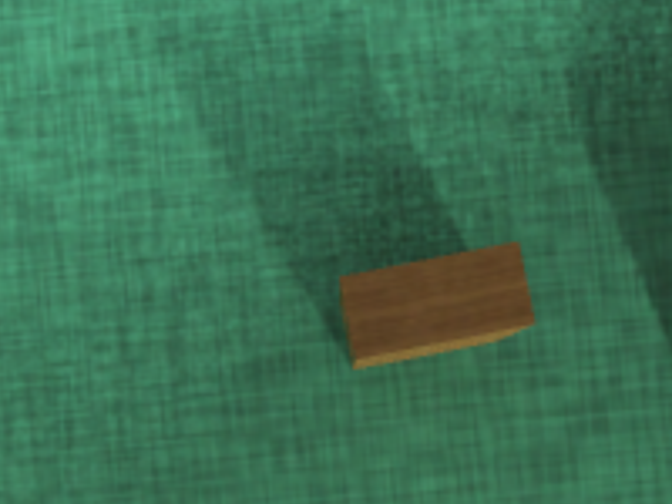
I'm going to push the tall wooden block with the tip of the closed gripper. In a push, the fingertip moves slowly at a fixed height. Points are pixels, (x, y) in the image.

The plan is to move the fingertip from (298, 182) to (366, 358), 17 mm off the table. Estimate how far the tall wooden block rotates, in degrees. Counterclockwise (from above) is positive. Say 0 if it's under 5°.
40
